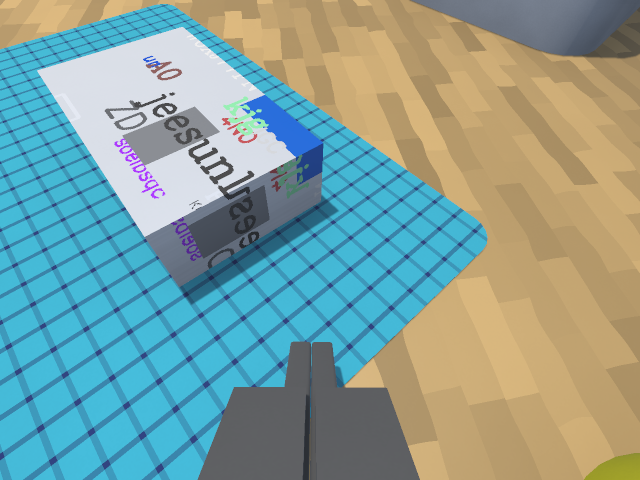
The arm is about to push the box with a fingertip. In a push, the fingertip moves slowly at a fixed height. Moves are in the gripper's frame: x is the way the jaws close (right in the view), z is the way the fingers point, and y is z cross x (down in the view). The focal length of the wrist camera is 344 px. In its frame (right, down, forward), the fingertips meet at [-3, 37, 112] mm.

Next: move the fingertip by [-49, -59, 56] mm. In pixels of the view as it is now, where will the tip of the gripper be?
[205, 174]

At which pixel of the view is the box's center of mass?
[181, 136]

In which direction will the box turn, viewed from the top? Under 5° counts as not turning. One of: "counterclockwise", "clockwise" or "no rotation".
no rotation
